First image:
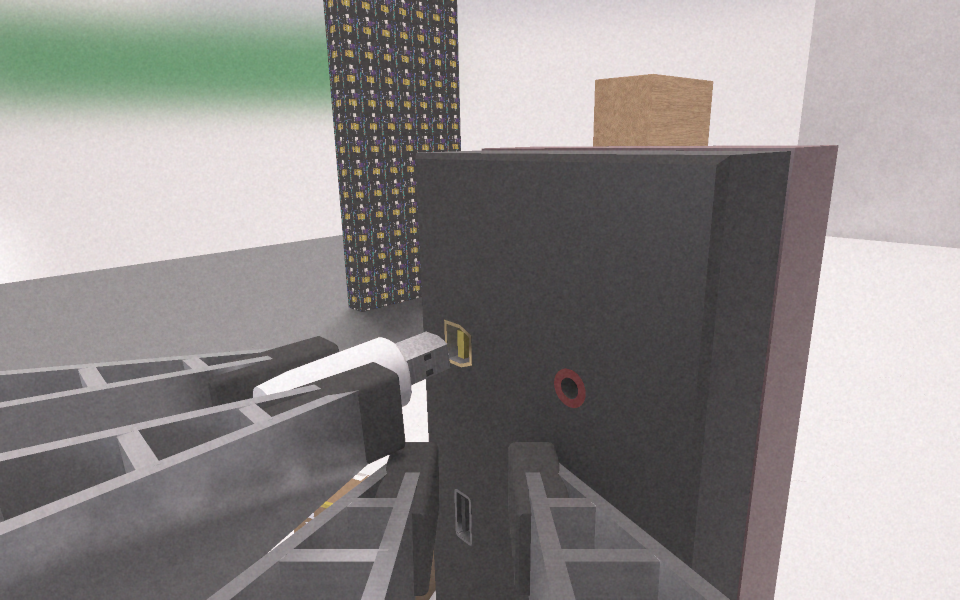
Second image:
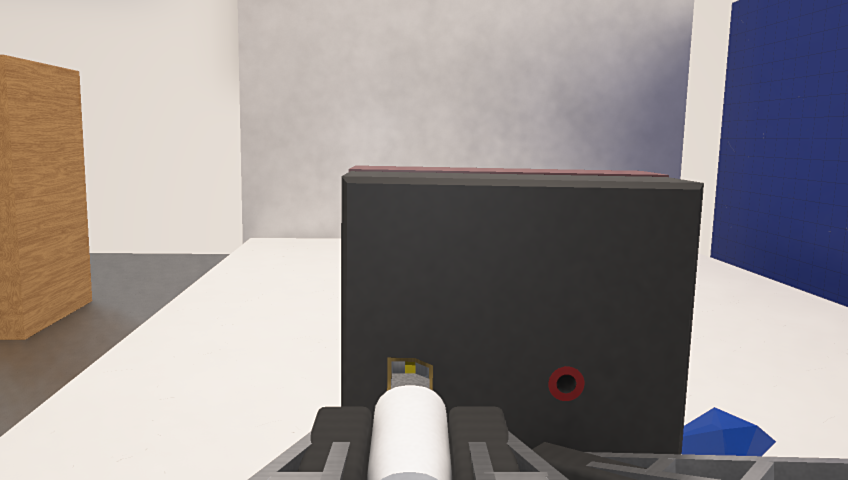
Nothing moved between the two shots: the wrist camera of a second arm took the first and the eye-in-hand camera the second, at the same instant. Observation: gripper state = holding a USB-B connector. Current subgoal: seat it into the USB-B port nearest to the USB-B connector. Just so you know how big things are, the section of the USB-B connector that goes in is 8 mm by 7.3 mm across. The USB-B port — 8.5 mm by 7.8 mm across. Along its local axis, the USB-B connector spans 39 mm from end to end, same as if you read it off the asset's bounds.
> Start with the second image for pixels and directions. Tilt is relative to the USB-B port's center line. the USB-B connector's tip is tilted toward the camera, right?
yes

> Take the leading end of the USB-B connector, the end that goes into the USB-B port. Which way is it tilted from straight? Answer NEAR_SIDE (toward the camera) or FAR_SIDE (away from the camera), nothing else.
NEAR_SIDE
